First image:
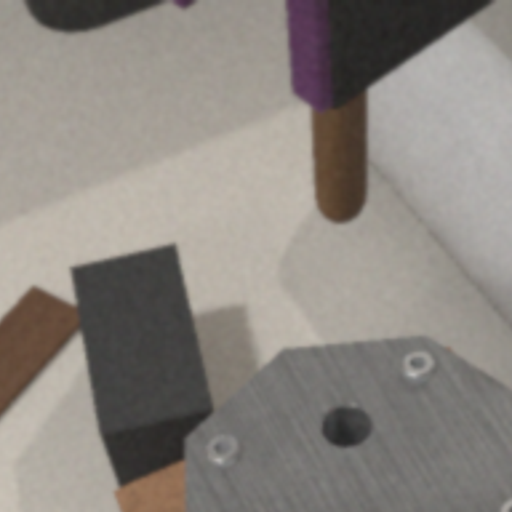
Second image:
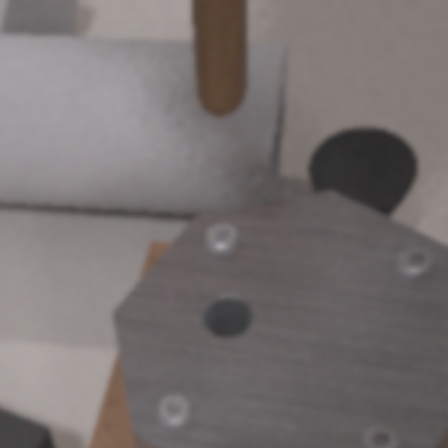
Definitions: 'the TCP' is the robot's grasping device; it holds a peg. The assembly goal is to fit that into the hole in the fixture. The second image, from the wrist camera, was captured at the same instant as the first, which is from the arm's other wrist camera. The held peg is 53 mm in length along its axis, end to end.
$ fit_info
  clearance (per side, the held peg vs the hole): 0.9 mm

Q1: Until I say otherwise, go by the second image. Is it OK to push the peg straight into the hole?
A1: Yes. It's lined up and straight, so push it straight in.
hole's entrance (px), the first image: (347, 425)
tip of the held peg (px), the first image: (341, 216)
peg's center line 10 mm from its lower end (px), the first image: (340, 145)
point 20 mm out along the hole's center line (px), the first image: (344, 336)
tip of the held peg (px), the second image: (222, 110)
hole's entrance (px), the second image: (228, 316)
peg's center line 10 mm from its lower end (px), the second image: (220, 40)
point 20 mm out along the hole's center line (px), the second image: (225, 228)
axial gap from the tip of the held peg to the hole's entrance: 41 mm
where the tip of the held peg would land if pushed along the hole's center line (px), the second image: (228, 316)
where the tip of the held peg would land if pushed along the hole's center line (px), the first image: (346, 425)
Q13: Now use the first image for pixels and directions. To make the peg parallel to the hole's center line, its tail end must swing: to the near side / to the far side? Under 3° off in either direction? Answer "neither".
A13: neither
